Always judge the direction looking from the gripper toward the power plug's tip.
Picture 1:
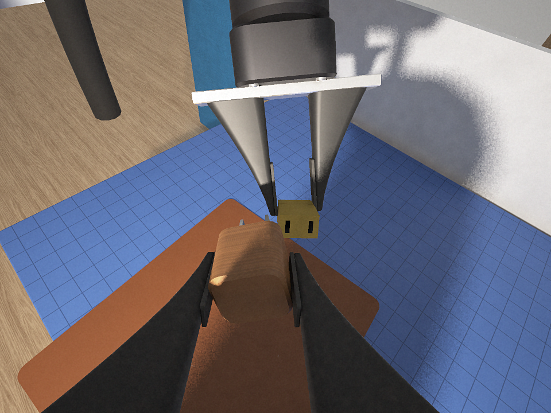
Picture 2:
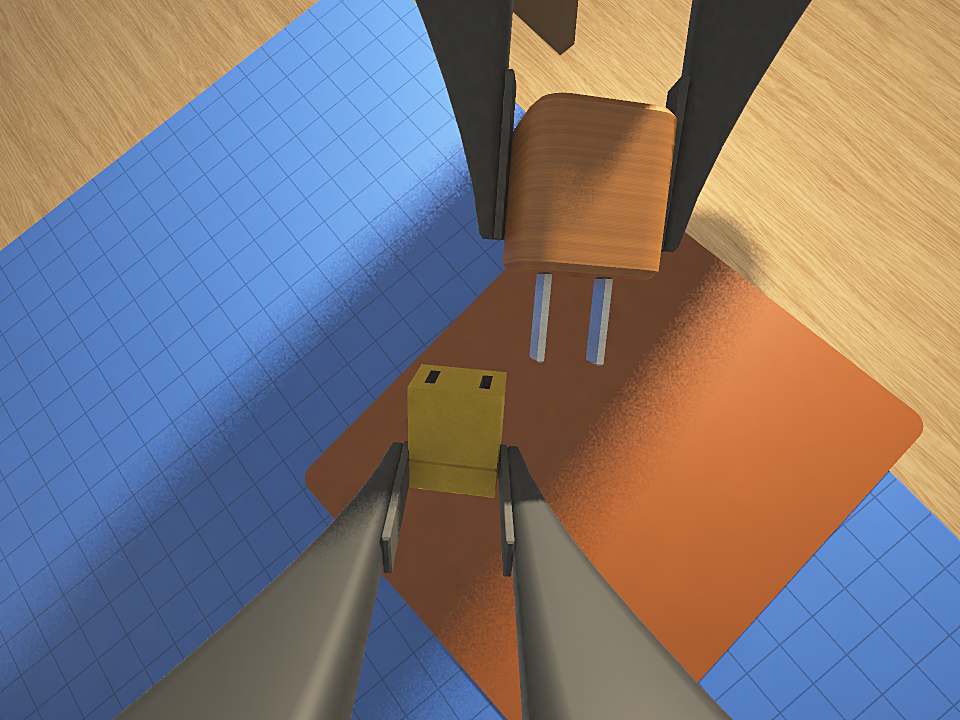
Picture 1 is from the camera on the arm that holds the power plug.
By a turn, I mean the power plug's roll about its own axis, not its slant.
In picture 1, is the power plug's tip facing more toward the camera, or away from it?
Away

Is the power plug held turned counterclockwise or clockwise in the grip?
Counterclockwise
